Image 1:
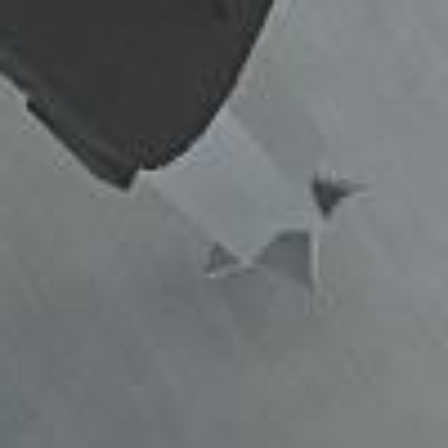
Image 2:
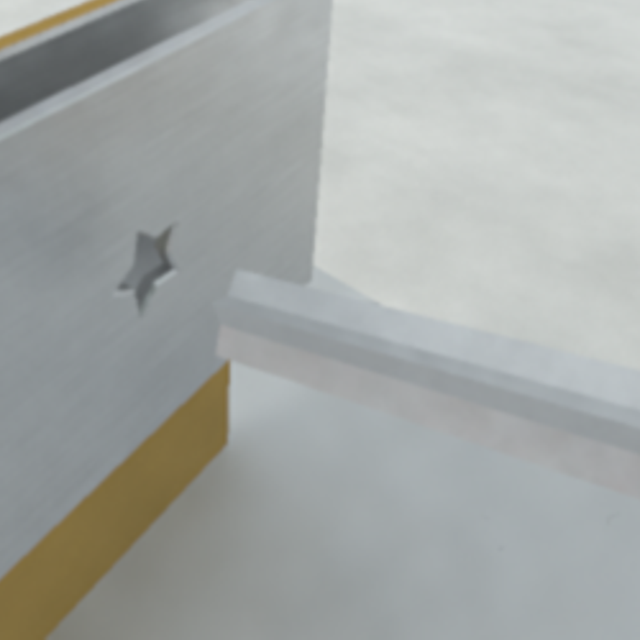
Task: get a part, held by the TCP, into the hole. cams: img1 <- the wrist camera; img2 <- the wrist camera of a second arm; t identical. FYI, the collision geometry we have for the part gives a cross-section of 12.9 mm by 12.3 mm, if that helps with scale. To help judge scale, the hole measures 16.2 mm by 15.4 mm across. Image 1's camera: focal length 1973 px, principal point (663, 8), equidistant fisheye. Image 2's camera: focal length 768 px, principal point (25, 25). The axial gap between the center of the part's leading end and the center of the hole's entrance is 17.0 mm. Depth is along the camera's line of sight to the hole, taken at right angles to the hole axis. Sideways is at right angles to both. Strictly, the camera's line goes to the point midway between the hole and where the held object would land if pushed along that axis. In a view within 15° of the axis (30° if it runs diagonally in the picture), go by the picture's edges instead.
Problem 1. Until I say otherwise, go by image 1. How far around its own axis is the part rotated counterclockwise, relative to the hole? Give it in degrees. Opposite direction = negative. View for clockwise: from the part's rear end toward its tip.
25

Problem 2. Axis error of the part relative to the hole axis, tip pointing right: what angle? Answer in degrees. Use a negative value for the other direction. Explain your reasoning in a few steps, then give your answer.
Tip at (267, 191)
20 mm back along its center line: (217, 135)
If it were straight, that would be at (274, 141)
The difference has a component of 58.0 px left
At about 13.01 px/mm, that's 58.0 / 13.01 = 4.5 mm
Its rear end leans asin(4.5 / 20) = 13° that way, so its tip points right
Final answer: 13

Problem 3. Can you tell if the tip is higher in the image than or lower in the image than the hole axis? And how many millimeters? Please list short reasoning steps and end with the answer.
Tip at (267, 191), hole at (266, 206)
Gap along the axis ≈ 17.0 mm
Pushed straight in, it lands at (262, 224)
Its miss has a component of 18.1 px down in the image
Scale that way ≈ 10.4 px/mm
Offset = 18.1 / 10.4 = 1.7 mm
Final answer: lower, 1.7 mm
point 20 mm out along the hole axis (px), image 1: (273, 164)
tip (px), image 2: (232, 314)
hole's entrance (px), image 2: (150, 266)
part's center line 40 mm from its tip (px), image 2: (545, 407)
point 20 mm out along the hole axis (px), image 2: (253, 326)
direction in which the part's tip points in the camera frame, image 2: [-0.74, -0.02, 0.68]
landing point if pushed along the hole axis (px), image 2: (145, 264)

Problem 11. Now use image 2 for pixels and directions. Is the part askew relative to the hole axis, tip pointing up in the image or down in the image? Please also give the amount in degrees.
down, 13°

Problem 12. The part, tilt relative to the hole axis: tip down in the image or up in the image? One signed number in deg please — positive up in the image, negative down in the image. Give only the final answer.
-13
